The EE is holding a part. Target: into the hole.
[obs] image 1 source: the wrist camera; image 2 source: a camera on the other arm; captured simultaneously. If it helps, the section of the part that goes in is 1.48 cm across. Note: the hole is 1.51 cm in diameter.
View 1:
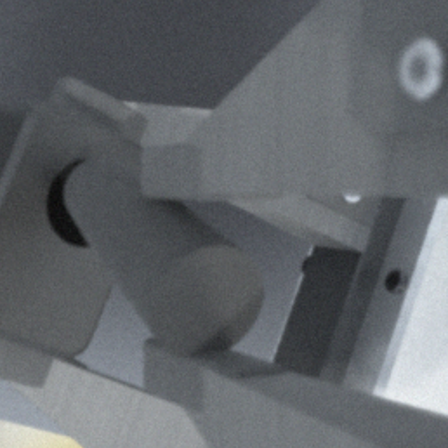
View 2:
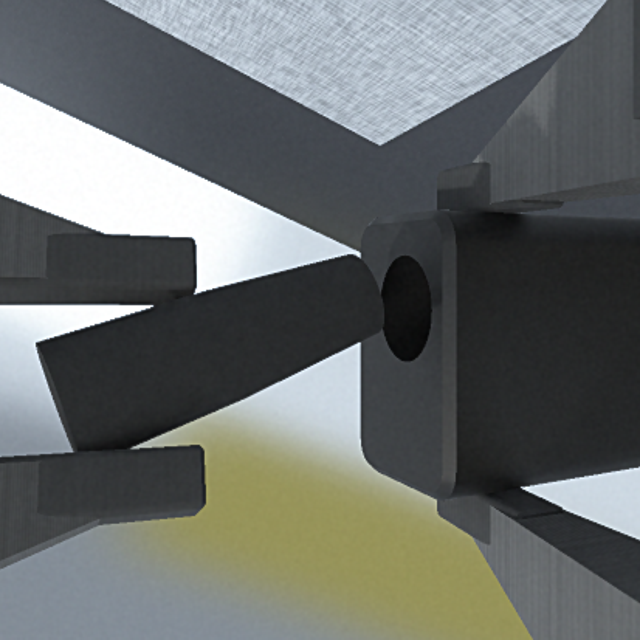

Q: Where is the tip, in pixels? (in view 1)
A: (98, 190)

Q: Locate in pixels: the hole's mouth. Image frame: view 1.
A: (86, 203)

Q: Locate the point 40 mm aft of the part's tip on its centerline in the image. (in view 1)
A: (205, 301)

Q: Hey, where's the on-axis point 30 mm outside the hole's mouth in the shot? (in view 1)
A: (185, 221)

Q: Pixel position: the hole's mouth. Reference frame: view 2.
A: (404, 308)

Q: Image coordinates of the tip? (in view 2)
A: (362, 294)

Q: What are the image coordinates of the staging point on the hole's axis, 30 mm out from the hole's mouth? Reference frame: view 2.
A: (190, 314)

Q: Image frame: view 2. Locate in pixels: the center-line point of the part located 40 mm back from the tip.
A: (65, 403)

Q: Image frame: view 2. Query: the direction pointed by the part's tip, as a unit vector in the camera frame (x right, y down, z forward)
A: [0.83, -0.30, 0.47]

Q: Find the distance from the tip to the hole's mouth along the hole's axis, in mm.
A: 5.8 mm

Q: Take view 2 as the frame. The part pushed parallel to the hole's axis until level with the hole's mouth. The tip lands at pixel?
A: (398, 293)

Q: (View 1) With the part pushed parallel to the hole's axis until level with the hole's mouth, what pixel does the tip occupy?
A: (82, 188)

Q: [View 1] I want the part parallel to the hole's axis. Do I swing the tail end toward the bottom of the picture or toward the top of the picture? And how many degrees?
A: Up, 16.9°

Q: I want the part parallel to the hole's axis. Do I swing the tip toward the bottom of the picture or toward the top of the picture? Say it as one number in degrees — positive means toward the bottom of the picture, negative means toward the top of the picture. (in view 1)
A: 16.9

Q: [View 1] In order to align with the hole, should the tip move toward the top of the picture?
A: No

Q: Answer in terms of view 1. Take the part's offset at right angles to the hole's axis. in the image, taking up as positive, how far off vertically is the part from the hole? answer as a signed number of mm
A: +2.5 mm

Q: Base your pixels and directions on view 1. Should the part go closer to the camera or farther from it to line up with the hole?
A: Farther

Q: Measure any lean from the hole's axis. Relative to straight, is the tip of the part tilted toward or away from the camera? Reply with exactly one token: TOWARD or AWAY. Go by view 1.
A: AWAY

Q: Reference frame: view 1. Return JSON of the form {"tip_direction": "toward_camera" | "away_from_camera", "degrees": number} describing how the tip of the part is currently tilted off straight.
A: {"tip_direction": "away_from_camera", "degrees": 5.1}
